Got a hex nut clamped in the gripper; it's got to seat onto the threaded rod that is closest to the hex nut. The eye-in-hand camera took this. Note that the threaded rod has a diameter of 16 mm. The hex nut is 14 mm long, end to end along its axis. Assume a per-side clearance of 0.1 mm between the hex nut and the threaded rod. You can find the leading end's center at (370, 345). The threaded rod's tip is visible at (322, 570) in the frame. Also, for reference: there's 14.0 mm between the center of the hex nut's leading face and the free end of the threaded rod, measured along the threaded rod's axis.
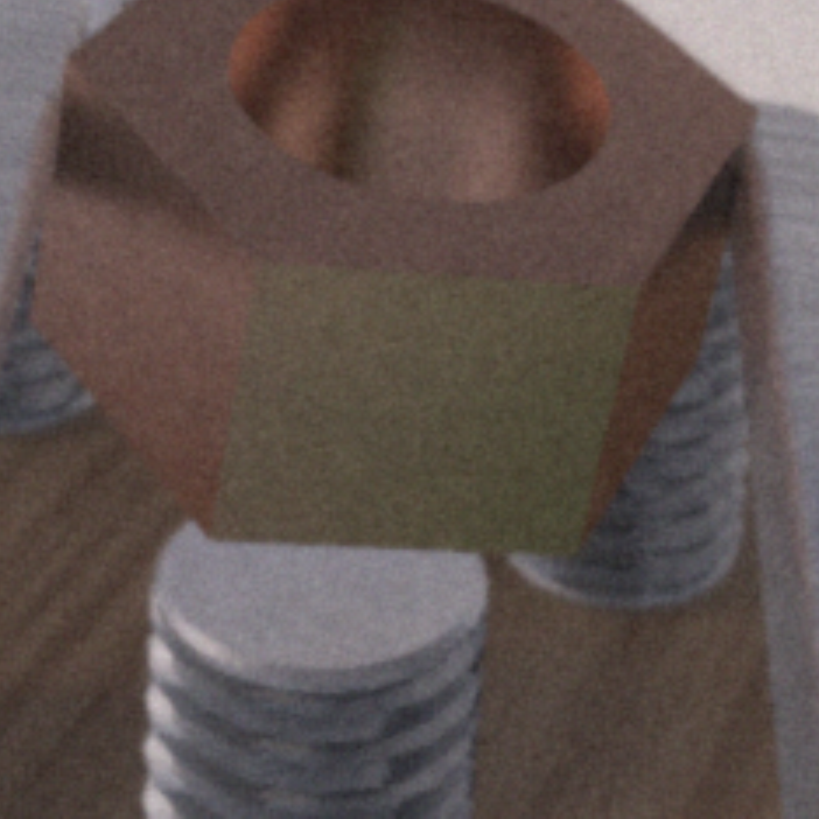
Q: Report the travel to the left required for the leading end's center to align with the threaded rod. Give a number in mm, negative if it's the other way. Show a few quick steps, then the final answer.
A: Leading end at (370, 345), threaded rod at (322, 570)
Gap along the axis ≈ 14.0 mm
Pushed straight on, it lands at (354, 625)
Its miss has a component of 35.3 px to the right
Scale that way ≈ 21.95 px/mm
Offset = 35.3 / 21.95 = 1.6 mm
So: 1.6

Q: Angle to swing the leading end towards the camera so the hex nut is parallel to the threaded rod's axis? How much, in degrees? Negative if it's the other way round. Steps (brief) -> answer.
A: If it were straight, the hex nut would be seen about 60° from end-on
It's seen about 52° from end-on
Its tail end leans 60 - 52 = 8° nearer to the camera, so its leading end points further from the camera
So: 8

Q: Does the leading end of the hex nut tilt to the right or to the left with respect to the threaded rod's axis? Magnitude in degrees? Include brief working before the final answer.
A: Leading end at (370, 345)
10 mm back along its center line: (407, 156)
If it were straight, that would be at (383, 136)
The difference has a component of 25.1 px to the right
At about 23.45 px/mm, that's 25.1 / 23.45 = 1.1 mm
Its tail end leans asin(1.1 / 10) = 6° that way, so its leading end points to the left
So: Left, 6°

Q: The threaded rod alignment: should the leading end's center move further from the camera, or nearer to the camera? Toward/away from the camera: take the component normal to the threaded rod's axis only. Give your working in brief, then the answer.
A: Leading end at (370, 345), threaded rod at (322, 570)
Gap along the axis ≈ 14.0 mm
Pushed straight on, it lands at (354, 625)
Its miss has a component of 54.5 px nearer to the camera
Scale that way ≈ 13.18 px/mm
Offset = 54.5 / 13.18 = 4.1 mm
So: Further
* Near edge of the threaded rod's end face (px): (315, 667)
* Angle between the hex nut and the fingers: 90°
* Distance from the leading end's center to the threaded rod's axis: 4.4 mm
